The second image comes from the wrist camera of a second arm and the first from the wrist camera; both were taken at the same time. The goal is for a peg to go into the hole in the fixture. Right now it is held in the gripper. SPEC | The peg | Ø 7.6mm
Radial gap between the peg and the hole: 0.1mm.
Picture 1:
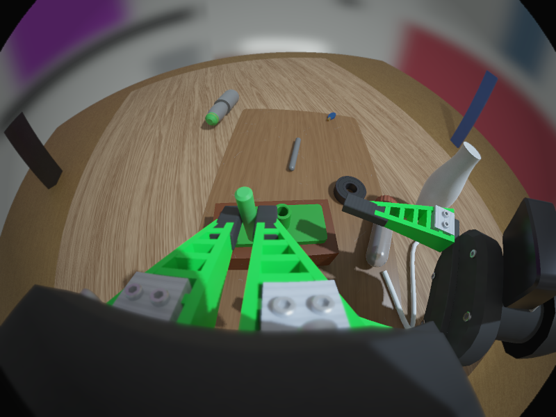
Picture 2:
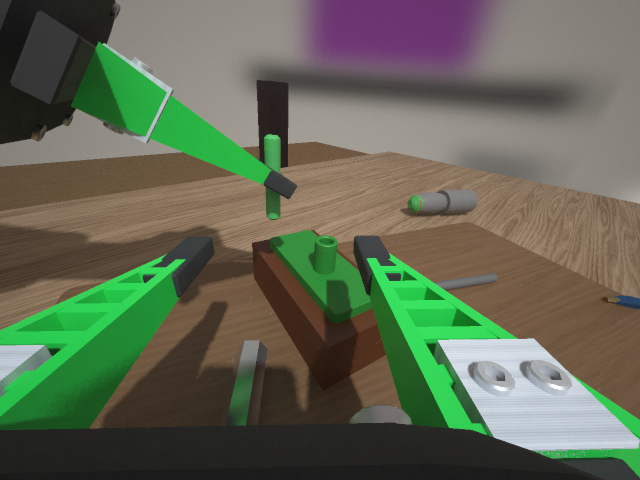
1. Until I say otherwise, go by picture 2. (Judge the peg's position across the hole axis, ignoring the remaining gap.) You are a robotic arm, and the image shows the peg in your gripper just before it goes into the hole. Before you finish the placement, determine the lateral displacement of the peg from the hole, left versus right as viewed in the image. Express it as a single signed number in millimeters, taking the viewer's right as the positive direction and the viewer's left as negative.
-29.4 mm
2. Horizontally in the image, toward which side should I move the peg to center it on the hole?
The right.
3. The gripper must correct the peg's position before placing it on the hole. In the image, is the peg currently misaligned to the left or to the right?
To the left
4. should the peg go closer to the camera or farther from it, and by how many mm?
closer to the camera, 4.7 mm
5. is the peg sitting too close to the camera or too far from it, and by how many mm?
too far from the camera, 4.7 mm
